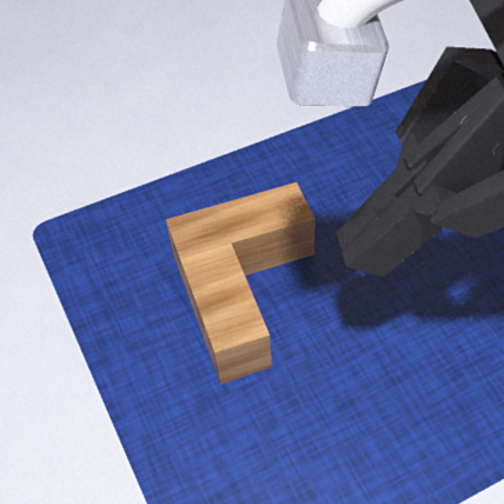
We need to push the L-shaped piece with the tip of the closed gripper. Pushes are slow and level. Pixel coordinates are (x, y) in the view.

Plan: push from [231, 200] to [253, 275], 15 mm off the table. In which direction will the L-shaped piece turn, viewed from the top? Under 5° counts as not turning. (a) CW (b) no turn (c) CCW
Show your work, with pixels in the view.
In the view, it goes mostly down.
The center of mass is at [235, 269].
The push's line passes right of the center of mass.
Pushing down, right of the center of mass, turns it clockwise.
Answer: a
